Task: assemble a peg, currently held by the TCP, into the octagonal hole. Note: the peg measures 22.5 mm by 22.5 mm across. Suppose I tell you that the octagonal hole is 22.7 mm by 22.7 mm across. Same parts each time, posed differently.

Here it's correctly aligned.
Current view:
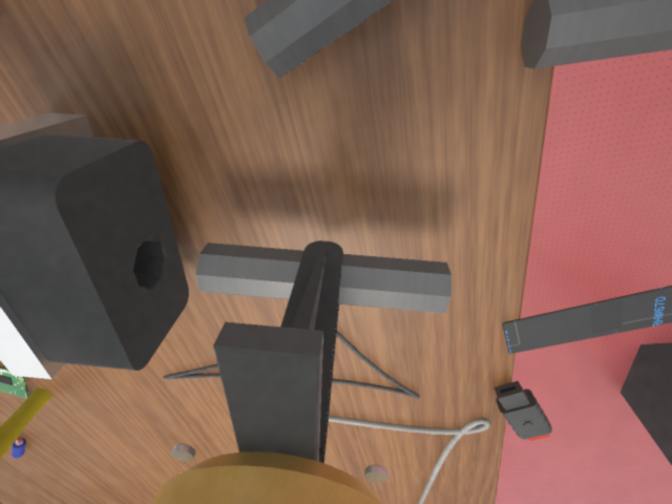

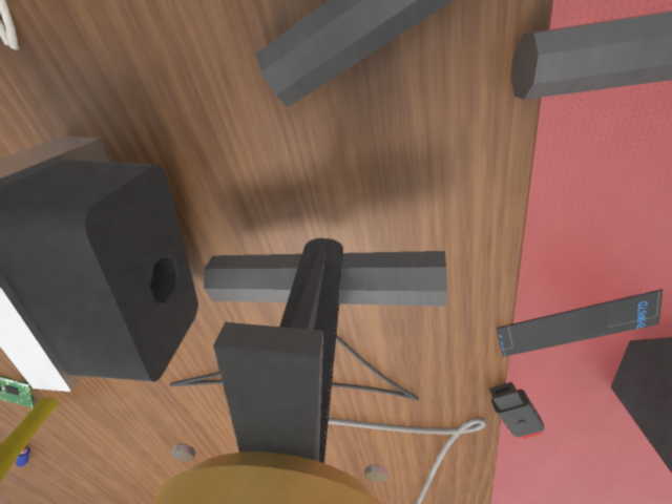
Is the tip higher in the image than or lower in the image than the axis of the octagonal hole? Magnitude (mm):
Higher, 2.6 mm

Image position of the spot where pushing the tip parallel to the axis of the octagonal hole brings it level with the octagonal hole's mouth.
(170, 274)

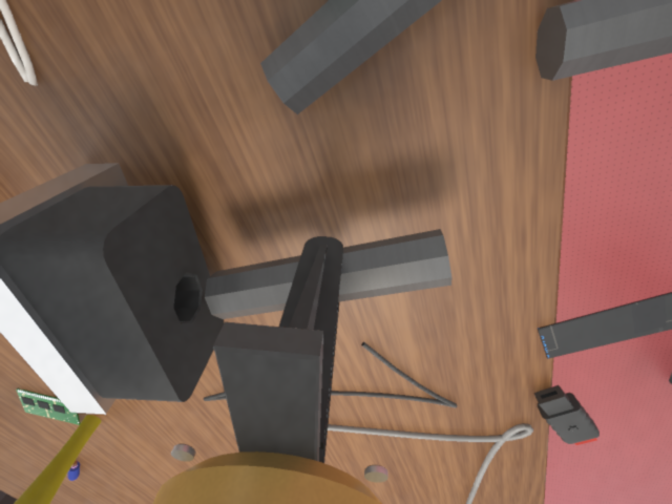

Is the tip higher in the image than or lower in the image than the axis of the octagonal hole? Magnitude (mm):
Higher, 1.8 mm

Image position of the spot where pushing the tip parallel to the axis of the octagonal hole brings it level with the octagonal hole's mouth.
(192, 294)

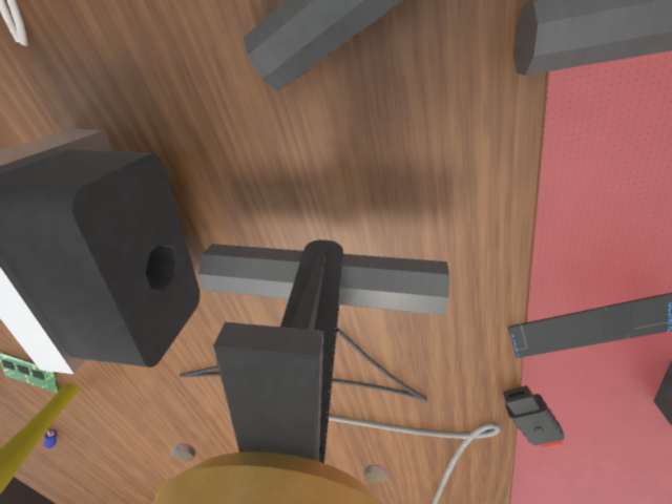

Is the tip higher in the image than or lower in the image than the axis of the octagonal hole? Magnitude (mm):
Higher, 1.7 mm

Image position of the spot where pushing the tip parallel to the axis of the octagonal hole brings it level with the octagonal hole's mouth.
(161, 263)

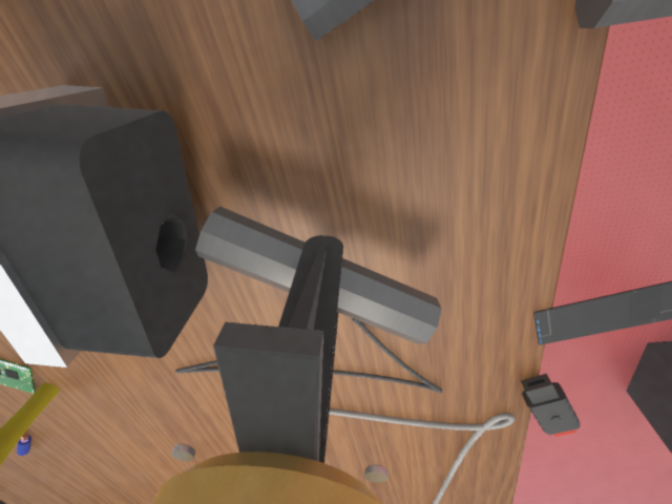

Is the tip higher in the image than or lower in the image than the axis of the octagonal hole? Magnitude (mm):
Higher, 7.0 mm

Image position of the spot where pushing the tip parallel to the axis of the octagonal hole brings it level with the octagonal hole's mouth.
(174, 228)

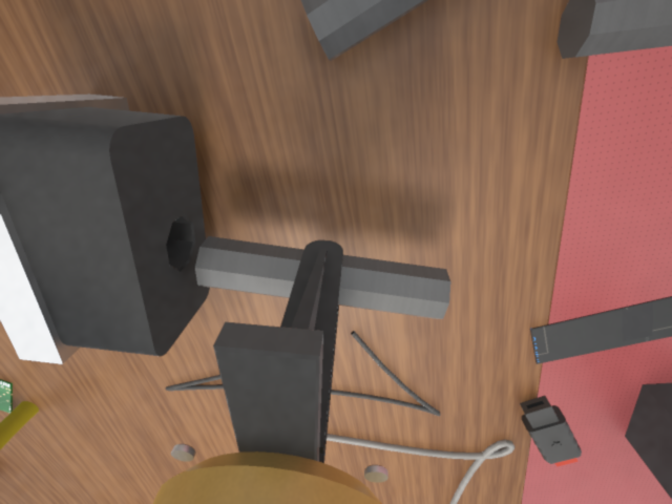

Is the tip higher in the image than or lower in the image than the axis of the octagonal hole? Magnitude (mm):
Lower, 7.3 mm

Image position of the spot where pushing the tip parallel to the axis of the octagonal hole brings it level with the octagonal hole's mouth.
(183, 259)

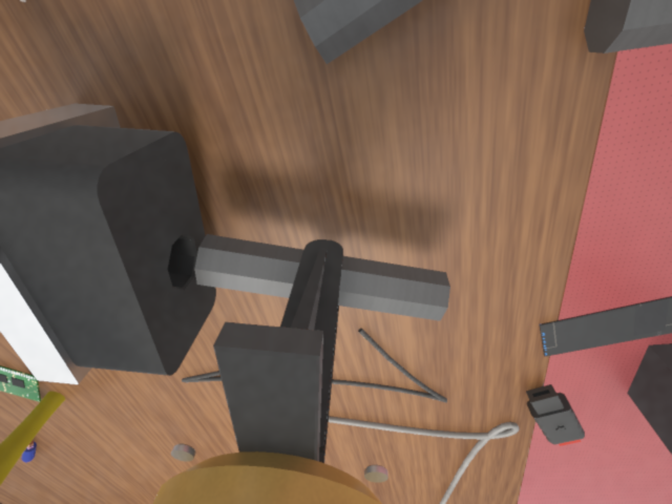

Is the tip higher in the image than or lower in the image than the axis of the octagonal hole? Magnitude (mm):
Higher, 1.9 mm

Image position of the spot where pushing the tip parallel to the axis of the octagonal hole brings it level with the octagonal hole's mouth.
(186, 258)

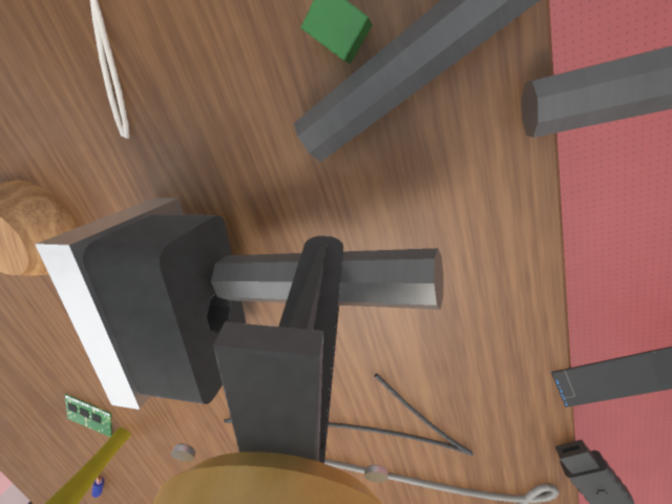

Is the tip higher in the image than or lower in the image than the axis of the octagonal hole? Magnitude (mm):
Higher, 18.6 mm

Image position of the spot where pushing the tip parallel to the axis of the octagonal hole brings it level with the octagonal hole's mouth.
(211, 277)
